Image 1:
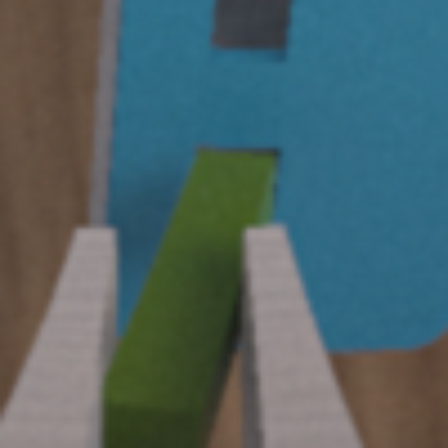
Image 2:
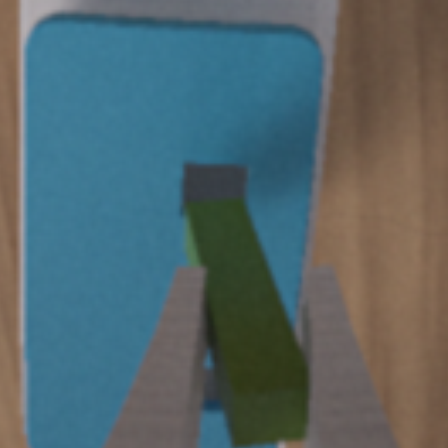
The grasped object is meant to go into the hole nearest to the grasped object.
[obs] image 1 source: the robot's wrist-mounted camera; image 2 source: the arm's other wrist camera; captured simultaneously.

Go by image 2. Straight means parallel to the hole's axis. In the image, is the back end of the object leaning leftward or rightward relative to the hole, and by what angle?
Rightward, 9°

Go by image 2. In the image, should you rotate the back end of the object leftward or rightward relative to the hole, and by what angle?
Leftward, 9°

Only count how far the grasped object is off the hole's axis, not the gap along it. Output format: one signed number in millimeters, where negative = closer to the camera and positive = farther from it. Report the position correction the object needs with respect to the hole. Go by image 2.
-3

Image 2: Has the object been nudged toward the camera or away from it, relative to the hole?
Away from it
